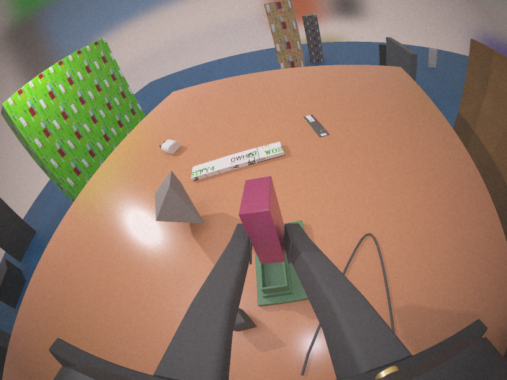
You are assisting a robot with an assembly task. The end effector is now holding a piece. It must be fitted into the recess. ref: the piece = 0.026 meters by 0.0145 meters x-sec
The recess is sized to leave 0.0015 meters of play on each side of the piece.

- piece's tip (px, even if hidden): [273, 245]
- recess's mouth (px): [272, 268]
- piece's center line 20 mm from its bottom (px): [266, 224]
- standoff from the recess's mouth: 39 mm
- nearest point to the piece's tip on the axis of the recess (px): [261, 247]
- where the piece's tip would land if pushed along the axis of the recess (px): [282, 267]

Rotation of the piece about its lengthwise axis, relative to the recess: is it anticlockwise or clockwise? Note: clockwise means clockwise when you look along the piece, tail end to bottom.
clockwise

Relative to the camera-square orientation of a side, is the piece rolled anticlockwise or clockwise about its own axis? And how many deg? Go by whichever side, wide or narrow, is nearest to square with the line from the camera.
16° clockwise

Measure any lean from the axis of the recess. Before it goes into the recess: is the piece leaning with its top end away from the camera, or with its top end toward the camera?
away

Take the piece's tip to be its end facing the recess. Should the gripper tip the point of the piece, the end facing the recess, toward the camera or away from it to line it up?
Away from it
